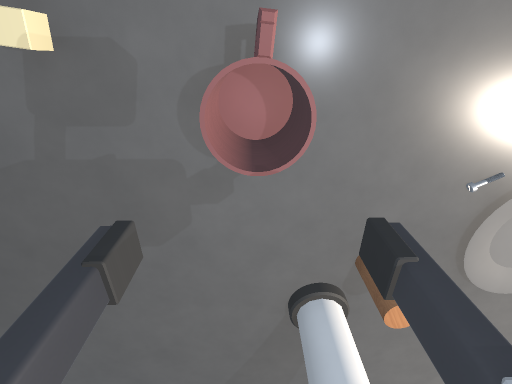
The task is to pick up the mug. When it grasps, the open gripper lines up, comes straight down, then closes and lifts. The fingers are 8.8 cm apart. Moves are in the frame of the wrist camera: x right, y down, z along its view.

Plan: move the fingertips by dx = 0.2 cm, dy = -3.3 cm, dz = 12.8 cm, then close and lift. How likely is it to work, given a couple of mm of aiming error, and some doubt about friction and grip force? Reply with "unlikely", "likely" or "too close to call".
unlikely

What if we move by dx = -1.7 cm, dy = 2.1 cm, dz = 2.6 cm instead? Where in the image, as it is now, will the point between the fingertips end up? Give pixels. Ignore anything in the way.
(219, 270)

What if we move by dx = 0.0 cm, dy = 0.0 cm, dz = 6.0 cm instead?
(253, 221)
